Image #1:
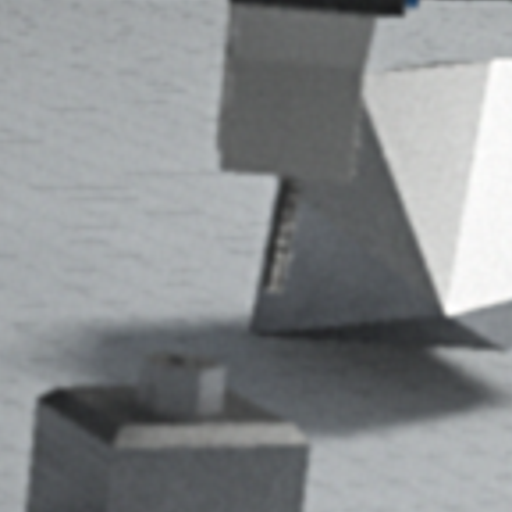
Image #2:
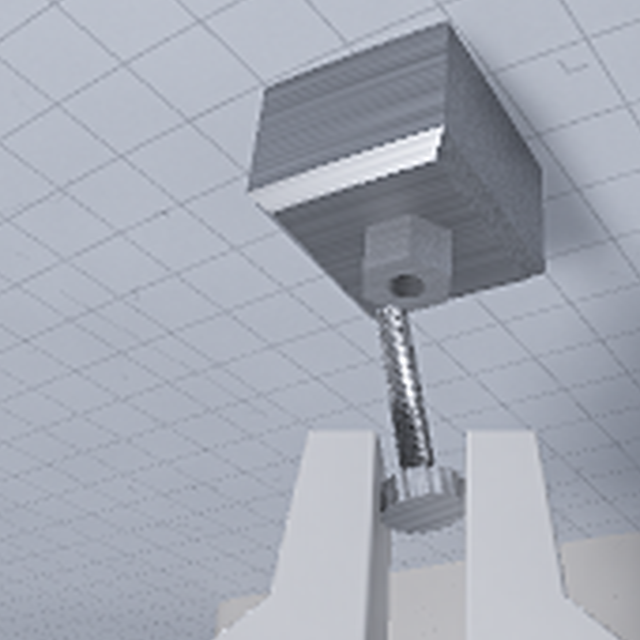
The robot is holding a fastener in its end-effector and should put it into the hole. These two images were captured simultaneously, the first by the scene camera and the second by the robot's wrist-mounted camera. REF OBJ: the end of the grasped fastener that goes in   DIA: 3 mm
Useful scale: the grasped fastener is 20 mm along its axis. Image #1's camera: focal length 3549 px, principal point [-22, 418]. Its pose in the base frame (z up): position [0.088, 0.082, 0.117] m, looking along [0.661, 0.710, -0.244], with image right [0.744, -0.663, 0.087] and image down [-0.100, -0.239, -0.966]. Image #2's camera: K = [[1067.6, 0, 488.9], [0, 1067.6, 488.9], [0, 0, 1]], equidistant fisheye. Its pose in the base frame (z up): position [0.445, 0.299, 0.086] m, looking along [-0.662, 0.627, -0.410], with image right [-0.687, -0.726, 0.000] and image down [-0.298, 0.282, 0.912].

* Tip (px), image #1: [271, 287]
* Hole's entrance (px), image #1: [183, 361]
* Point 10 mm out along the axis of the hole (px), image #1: [191, 278]
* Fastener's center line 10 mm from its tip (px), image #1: [286, 209]
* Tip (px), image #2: [392, 315]
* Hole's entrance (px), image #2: [406, 286]
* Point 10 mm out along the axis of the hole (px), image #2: [402, 370]
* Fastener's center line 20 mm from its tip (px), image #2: [425, 510]
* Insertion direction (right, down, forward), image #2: [0.00, -0.91, 0.41]
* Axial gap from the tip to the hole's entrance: 9.7 mm
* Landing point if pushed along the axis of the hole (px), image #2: [397, 230]
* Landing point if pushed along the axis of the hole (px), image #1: [262, 368]

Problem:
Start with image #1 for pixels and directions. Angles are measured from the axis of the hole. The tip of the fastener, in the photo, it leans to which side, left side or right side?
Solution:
left

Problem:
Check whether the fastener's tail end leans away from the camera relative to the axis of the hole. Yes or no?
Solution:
No

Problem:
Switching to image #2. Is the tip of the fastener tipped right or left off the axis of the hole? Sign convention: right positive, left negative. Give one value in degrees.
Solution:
-10

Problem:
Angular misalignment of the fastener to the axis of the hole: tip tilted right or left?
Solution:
Left

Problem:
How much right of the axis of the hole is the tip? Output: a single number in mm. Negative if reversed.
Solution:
-1.2
